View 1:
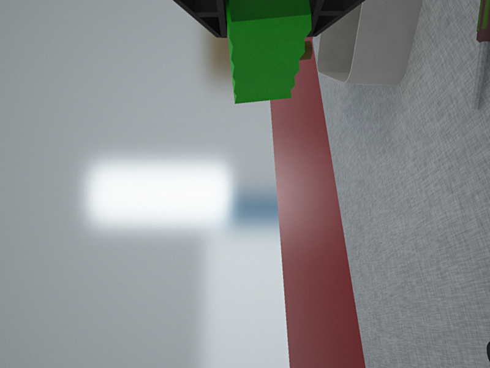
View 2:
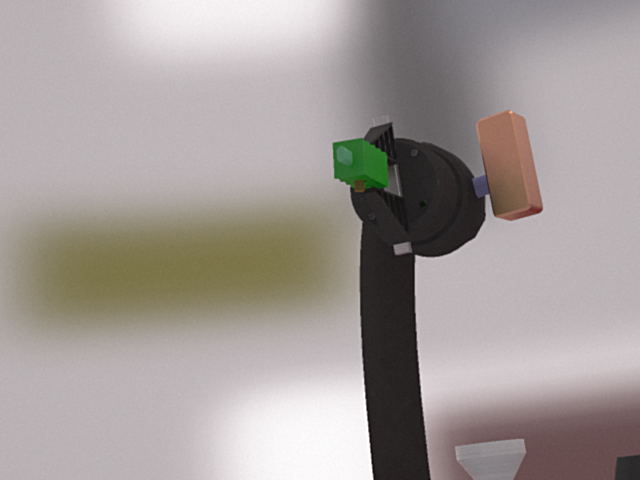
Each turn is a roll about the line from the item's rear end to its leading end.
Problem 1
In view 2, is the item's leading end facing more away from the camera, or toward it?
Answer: Toward
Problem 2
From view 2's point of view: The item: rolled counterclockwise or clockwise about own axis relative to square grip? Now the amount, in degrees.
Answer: Clockwise, 6 deg
